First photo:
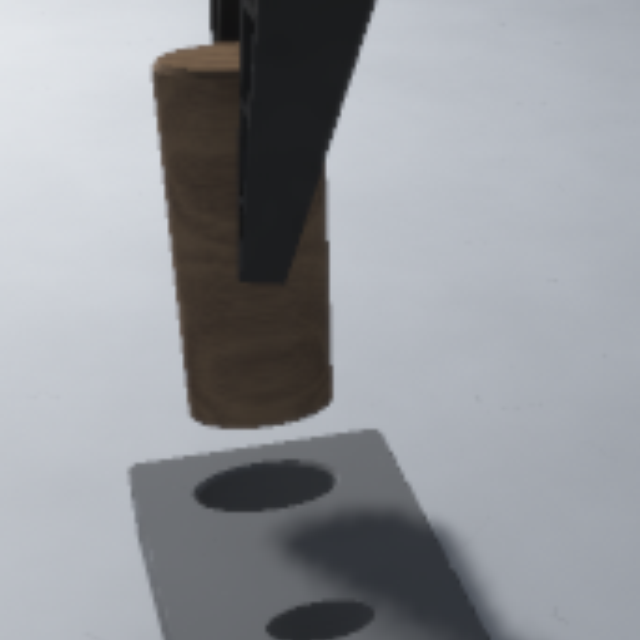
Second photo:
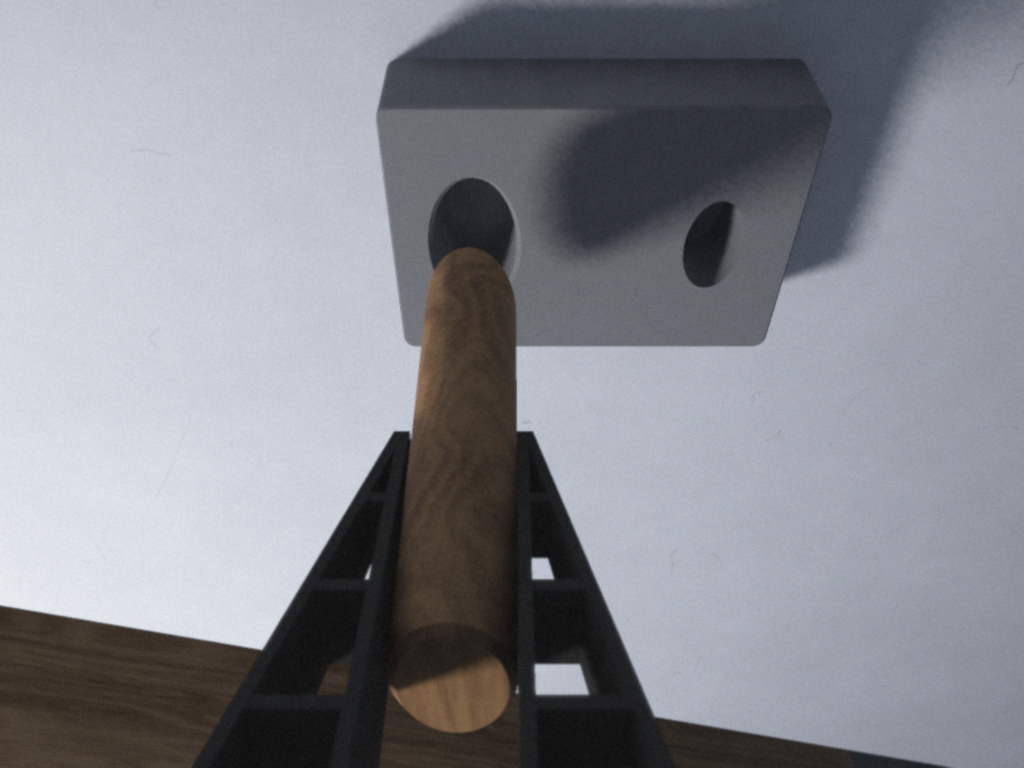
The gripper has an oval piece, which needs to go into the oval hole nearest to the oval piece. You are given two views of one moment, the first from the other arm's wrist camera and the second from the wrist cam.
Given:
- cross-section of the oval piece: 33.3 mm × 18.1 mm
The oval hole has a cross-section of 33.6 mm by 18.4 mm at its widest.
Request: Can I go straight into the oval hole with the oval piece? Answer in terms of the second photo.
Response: Yes. It's lined up and straight, so slide it straight in.

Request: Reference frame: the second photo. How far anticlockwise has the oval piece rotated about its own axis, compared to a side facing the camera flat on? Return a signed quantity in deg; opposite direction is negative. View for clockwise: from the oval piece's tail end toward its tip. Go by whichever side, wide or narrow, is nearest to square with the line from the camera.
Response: +4

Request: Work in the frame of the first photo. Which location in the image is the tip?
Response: (262, 409)

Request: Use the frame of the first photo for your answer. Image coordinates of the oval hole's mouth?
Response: (267, 485)

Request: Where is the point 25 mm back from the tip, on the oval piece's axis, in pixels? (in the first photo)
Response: (255, 309)

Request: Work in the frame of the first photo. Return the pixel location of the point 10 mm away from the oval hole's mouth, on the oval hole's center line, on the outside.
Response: (265, 450)

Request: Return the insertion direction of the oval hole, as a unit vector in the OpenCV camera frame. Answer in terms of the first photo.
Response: [-0.04, 0.77, 0.64]

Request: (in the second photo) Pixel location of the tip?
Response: (471, 310)

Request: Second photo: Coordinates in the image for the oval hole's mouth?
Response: (474, 246)

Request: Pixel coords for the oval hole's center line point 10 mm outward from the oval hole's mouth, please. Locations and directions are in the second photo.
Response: (473, 275)

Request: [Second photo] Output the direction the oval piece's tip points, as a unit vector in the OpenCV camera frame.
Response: [0.00, -0.72, 0.69]

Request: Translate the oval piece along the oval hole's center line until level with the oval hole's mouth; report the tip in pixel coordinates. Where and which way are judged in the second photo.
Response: (474, 246)

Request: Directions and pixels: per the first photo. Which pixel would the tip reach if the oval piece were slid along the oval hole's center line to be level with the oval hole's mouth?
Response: (267, 485)

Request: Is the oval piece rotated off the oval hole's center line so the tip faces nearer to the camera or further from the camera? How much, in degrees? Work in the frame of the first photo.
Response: 0°

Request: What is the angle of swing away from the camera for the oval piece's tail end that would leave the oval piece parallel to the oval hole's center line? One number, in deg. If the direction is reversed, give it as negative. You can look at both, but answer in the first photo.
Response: 0
